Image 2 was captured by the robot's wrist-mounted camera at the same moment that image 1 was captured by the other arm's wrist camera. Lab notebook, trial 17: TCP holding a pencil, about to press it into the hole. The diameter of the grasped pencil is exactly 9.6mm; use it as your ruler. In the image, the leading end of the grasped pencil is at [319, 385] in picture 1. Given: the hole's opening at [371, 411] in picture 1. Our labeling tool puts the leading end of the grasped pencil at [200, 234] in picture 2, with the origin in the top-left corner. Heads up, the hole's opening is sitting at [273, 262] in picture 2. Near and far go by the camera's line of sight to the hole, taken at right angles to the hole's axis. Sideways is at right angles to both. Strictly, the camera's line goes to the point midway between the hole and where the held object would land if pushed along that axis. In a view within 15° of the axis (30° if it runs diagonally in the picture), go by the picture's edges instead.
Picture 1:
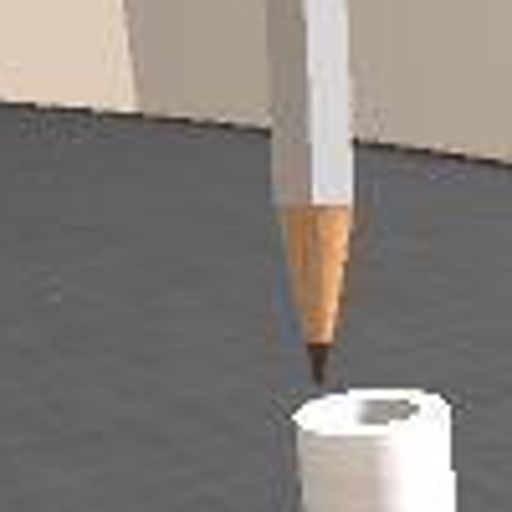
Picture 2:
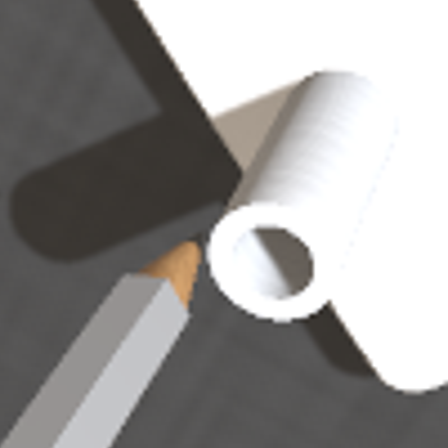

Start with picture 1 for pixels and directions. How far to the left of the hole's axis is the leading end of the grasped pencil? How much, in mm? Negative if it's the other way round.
5.3

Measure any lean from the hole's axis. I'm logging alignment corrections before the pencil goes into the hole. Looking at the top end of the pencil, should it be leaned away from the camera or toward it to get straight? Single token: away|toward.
toward

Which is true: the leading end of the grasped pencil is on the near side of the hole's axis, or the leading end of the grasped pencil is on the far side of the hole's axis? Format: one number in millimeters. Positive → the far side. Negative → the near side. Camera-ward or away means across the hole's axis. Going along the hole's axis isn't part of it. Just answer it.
7.4

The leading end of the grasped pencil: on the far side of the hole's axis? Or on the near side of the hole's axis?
far side
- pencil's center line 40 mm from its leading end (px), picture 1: [306, 12]
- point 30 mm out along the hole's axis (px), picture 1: [345, 123]
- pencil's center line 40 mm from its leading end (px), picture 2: [83, 407]
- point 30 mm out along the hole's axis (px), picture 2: [201, 419]
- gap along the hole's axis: 1.1 mm
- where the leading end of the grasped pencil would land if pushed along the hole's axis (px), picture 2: [203, 229]
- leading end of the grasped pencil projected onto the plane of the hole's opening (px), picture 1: [320, 395]

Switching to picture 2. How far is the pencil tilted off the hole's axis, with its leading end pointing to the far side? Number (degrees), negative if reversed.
6.5
